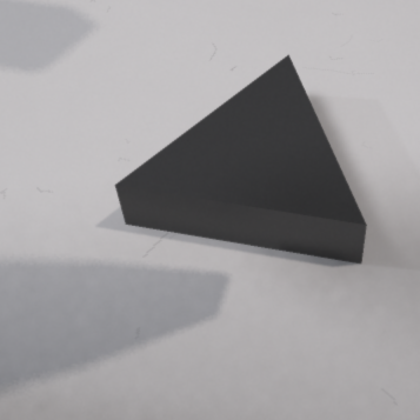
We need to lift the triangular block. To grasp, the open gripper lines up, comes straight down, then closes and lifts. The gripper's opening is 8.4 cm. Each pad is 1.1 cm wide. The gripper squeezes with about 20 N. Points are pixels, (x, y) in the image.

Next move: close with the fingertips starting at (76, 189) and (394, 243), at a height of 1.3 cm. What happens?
It's held firmly, and lifts cleanly.
